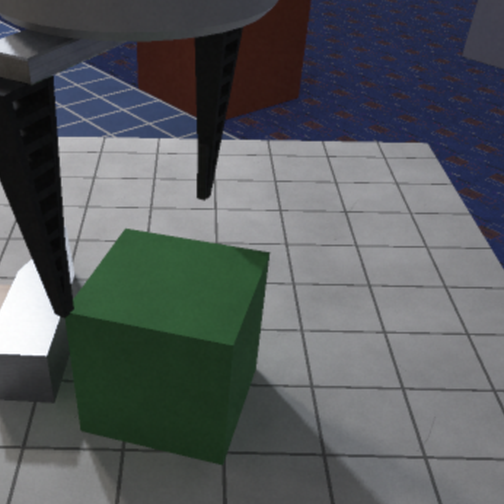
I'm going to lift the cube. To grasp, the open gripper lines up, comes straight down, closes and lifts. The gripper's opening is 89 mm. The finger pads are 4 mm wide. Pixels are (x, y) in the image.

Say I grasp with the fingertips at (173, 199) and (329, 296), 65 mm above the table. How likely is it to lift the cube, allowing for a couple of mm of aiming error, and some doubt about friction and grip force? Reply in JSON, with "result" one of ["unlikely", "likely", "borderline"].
{"result": "unlikely"}
